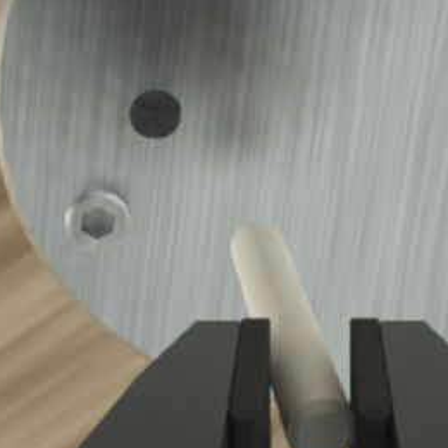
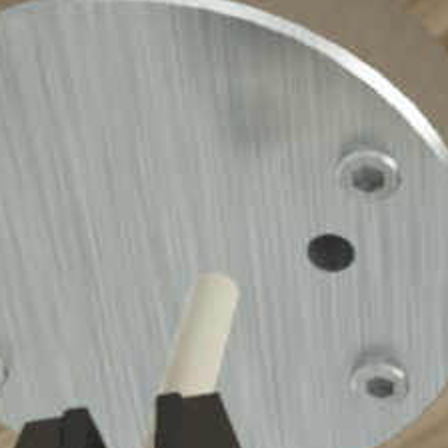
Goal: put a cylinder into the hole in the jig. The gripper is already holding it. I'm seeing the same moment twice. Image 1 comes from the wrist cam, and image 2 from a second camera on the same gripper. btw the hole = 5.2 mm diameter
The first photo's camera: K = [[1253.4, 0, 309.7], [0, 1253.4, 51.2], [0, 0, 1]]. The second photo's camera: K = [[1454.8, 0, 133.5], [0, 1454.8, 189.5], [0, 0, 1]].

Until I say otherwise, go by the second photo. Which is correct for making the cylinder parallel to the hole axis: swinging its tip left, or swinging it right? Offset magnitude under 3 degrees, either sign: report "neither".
neither
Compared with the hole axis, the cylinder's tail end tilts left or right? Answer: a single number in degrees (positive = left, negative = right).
1
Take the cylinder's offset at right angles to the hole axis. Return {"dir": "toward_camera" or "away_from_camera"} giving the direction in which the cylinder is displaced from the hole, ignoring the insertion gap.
{"dir": "toward_camera"}
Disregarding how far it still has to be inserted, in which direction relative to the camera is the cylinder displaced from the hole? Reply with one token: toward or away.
toward
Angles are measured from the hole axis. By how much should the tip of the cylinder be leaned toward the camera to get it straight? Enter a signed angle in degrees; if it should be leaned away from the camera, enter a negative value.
-3°
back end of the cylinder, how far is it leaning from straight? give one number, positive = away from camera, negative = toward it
+3°
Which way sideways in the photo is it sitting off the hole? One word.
left
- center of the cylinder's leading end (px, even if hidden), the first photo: [256, 242]
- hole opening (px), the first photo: [155, 114]
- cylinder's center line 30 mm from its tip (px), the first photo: [315, 413]
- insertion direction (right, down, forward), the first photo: [-0.14, -0.28, 0.95]
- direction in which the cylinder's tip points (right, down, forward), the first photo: [-0.18, -0.24, 0.95]
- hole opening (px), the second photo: [330, 253]
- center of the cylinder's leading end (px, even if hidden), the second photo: [215, 285]
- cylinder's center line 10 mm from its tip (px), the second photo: [195, 358]
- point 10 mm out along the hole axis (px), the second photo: [321, 314]
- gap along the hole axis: 0.0138 m
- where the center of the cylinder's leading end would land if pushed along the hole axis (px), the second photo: [235, 201]
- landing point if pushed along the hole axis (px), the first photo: [243, 185]
